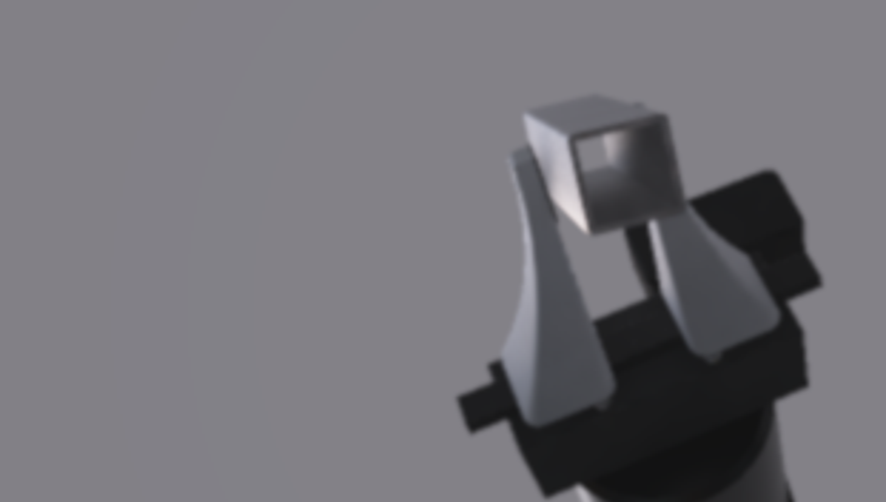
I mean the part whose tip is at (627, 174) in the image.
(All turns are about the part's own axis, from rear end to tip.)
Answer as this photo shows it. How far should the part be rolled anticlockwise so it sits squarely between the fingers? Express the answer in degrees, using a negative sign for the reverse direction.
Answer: 9
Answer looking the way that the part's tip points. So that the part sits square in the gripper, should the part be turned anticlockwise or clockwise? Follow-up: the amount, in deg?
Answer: Clockwise, 9°
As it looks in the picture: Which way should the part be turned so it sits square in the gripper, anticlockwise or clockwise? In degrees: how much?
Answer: Anticlockwise, 9°
